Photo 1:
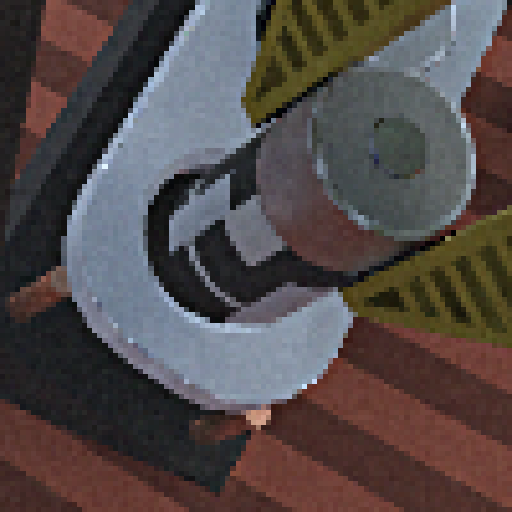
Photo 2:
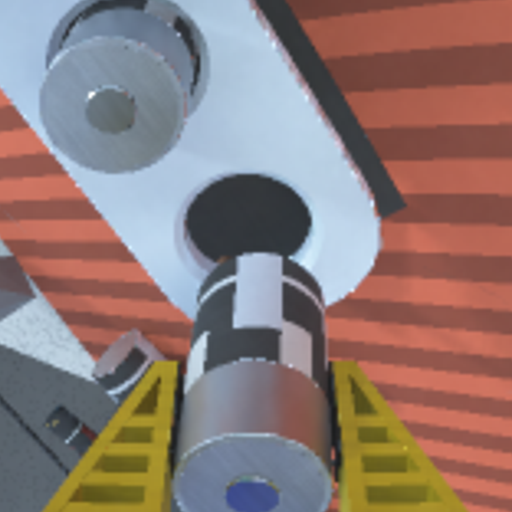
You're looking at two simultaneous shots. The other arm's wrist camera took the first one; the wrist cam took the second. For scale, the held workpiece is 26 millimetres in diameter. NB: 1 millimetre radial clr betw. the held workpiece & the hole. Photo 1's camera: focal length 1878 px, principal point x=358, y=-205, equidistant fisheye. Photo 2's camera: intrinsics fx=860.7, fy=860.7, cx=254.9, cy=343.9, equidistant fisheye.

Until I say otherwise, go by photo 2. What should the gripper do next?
Move the held workpiece 2.6 mm left and 6.8 mm towards the camera. Then slide it straight in.
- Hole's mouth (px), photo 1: x=226, y=240
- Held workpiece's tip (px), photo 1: x=243, y=246
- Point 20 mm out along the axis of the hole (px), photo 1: x=280, y=209
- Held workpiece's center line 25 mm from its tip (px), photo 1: x=314, y=201
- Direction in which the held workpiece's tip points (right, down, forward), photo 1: [-0.47, 0.46, 0.75]
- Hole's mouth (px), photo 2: x=248, y=236
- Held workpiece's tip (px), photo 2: x=260, y=305
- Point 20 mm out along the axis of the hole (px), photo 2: x=247, y=289
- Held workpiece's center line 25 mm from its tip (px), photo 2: x=257, y=387
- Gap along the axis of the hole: 15.9 mm
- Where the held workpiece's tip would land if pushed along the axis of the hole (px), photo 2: x=260, y=262
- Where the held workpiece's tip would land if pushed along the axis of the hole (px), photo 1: x=201, y=269

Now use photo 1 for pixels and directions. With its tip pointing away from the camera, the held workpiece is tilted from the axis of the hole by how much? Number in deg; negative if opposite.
0.1
